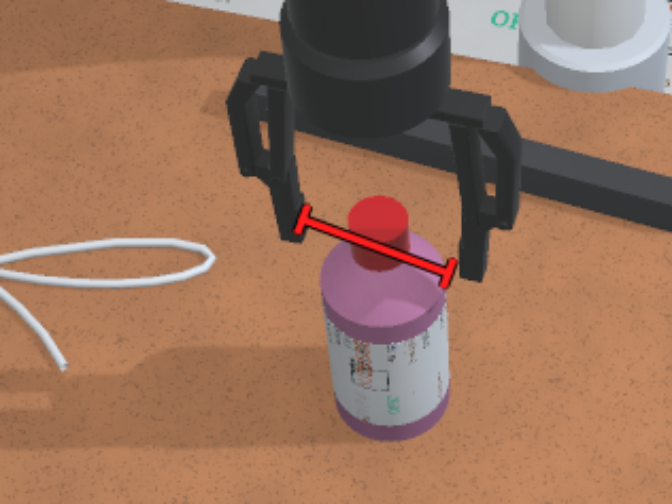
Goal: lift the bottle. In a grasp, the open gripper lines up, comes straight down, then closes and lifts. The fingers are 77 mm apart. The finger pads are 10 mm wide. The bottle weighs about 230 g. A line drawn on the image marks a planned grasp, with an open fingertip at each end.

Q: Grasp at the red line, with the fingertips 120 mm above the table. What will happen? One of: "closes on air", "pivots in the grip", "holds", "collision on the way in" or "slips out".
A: holds
